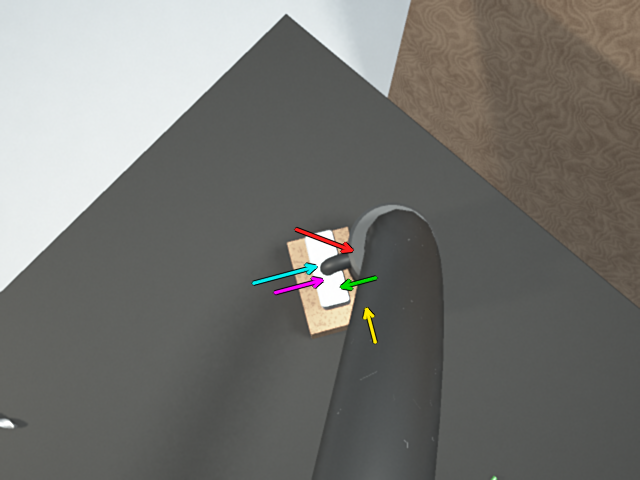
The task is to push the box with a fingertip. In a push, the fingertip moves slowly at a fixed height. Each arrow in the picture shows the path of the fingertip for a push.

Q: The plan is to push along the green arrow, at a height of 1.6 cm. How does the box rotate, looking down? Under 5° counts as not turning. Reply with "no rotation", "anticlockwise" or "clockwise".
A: no rotation
